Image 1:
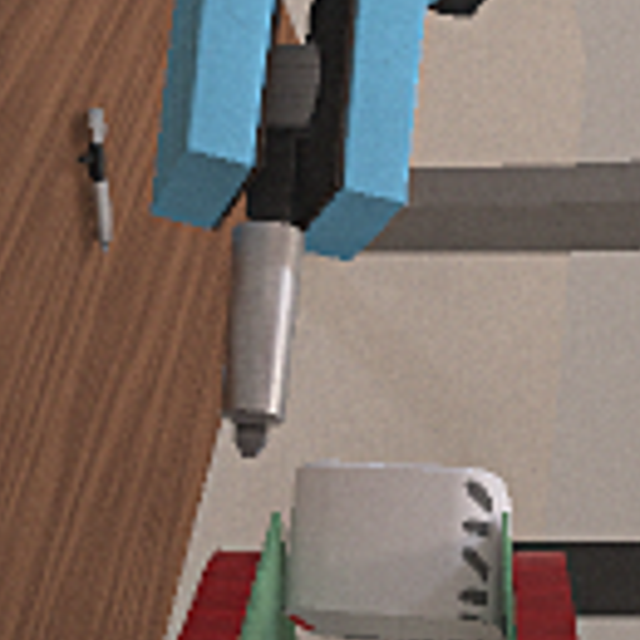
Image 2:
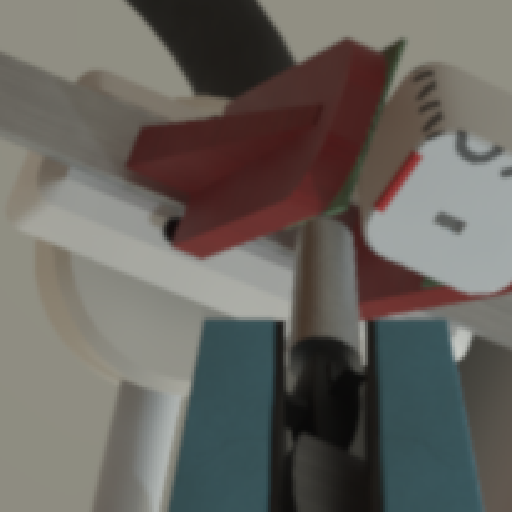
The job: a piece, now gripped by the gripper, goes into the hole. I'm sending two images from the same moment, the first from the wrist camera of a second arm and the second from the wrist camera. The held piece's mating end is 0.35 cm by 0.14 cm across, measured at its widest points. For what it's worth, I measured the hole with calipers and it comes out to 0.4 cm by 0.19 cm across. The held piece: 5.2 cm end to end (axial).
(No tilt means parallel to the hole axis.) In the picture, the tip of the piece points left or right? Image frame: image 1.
right
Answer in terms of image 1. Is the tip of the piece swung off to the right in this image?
Yes.
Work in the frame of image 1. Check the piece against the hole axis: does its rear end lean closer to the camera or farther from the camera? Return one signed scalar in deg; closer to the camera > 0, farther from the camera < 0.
1
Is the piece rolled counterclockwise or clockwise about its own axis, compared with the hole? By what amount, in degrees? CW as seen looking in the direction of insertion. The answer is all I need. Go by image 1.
1° counterclockwise
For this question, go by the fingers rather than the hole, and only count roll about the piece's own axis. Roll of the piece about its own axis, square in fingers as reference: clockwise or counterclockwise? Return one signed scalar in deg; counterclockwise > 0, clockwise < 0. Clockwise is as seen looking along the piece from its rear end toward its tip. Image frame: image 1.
-29
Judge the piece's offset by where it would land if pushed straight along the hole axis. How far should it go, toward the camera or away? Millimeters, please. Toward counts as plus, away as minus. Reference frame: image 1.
-3.0 mm
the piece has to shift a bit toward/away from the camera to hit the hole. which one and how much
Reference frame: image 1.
away, 3.0 mm
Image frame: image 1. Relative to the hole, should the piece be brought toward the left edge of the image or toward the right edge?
It should be brought toward the right edge.
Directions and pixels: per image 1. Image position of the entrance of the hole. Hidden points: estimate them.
(392, 484)
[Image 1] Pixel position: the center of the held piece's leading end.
(248, 457)
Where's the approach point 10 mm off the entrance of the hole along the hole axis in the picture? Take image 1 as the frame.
(398, 399)
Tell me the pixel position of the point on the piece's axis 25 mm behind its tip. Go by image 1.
(267, 247)
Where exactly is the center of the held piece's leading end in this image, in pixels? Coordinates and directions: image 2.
(325, 216)
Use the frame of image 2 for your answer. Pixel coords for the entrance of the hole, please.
(449, 222)
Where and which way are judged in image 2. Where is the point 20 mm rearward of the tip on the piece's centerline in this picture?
(325, 323)
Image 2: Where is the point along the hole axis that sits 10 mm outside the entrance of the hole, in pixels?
(459, 273)
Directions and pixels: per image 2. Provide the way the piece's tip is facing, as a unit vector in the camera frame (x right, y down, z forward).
[0.00, -0.49, 0.87]
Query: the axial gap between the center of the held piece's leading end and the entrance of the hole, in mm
0.2
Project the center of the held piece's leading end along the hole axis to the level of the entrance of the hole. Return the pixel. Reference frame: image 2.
(325, 216)
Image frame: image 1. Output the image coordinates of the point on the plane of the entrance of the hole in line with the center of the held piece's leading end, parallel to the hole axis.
(248, 459)
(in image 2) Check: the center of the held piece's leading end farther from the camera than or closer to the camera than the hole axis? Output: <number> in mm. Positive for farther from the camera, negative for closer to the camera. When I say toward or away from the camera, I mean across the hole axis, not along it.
-3.6
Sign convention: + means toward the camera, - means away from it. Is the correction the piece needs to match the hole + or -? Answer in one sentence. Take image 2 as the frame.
The correction is -.
